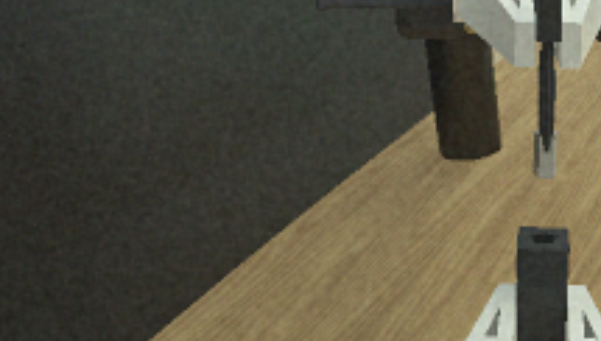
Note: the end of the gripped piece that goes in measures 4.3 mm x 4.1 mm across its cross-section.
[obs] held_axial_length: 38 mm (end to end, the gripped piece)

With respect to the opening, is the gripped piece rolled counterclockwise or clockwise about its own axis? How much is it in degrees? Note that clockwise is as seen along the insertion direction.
Can't tell exactly from this view: probably between 1.0° clockwise and 54.0° counterclockwise. I'd look again from closer, or from another side.

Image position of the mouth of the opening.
x=543, y=238

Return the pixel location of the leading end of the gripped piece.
x=545, y=174

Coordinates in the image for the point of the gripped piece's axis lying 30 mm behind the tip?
x=548, y=12

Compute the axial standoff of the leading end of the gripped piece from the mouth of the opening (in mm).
11 mm

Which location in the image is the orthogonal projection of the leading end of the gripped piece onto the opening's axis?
x=544, y=180

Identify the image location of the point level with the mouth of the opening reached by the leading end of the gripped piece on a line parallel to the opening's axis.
x=543, y=231
